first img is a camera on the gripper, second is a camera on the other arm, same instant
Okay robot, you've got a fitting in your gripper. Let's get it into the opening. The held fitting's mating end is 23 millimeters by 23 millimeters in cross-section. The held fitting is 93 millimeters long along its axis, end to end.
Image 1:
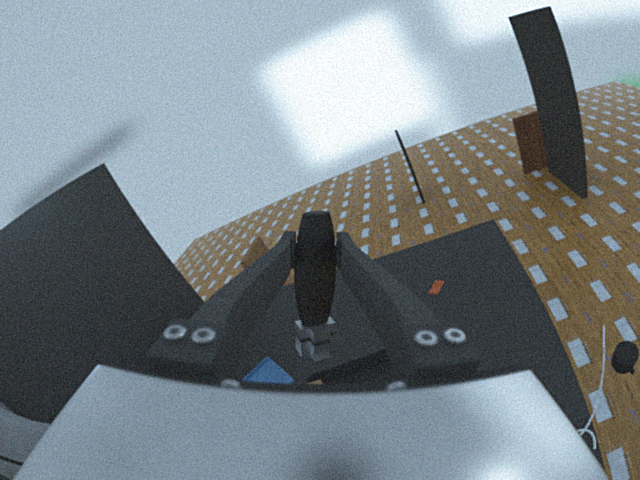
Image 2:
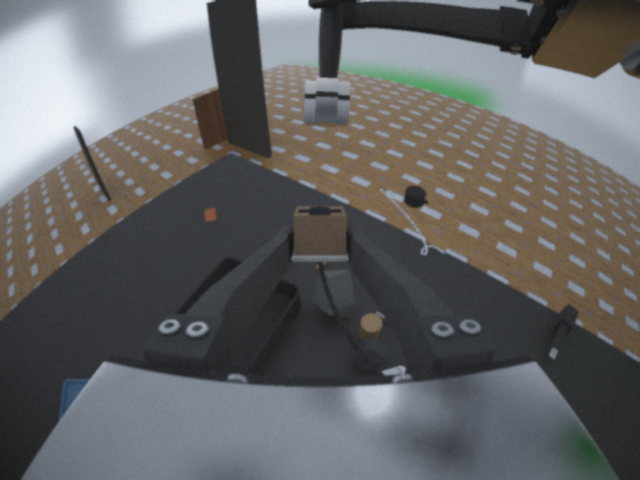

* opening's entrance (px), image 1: (311, 394)
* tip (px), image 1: (314, 349)
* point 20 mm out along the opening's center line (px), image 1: (310, 376)
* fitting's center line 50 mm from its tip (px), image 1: (315, 283)
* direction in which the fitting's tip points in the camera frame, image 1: [-0.02, 0.95, 0.31]
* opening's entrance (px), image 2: (320, 210)
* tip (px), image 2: (326, 124)
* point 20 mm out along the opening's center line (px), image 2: (320, 173)
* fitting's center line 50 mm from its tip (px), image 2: (330, 38)
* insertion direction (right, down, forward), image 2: [0.00, 0.96, 0.29]
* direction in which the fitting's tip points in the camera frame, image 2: [-0.05, 0.96, 0.27]
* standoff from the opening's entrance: 46.0 mm
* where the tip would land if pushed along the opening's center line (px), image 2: (325, 209)
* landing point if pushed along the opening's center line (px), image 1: (316, 396)

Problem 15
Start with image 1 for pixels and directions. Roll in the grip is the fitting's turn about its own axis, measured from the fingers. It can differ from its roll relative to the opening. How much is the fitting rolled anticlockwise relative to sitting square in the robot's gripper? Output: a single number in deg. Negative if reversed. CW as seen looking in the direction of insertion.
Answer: 23.0

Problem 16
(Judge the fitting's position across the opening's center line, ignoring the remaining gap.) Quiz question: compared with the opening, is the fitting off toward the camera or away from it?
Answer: Toward it

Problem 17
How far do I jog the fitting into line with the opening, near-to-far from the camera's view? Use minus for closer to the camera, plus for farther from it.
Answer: +2.0 mm

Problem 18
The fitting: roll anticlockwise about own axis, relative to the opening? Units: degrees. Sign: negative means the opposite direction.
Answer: -2.2

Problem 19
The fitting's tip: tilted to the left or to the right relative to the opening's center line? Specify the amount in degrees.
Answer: left, 2.1 degrees

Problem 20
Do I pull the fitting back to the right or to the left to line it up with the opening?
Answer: left

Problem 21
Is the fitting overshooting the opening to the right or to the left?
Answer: right

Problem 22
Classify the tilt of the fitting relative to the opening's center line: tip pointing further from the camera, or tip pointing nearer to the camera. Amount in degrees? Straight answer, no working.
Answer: further, 2.1 degrees

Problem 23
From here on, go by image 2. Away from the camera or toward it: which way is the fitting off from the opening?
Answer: away

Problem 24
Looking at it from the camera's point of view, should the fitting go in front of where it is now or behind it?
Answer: front

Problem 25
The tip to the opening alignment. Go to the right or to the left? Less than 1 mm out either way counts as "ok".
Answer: left
